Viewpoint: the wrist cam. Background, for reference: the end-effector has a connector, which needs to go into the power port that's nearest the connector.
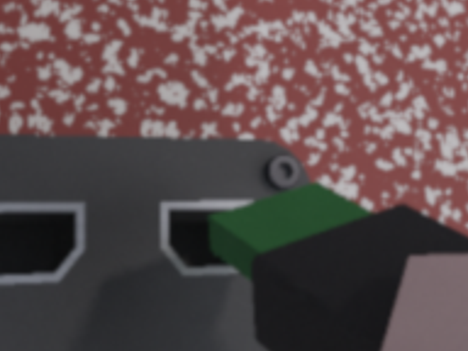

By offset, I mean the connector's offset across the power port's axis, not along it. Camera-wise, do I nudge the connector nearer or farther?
nearer

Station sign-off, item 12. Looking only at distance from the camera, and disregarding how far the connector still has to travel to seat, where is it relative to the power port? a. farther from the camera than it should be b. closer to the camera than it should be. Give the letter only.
a

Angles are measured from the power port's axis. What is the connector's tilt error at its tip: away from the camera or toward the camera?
The tip is off by 3° toward the camera.

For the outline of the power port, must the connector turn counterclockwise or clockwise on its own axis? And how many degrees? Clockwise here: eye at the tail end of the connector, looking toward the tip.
clockwise, 15°

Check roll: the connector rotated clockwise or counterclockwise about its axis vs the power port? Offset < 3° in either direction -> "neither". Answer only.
counterclockwise
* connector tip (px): (265, 224)
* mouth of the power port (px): (226, 237)
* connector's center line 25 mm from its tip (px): (368, 292)
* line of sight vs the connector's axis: 38°
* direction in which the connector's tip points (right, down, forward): [-0.61, -0.14, 0.78]
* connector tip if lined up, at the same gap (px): (259, 224)
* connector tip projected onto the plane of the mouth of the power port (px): (232, 236)
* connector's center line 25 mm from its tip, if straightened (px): (339, 197)
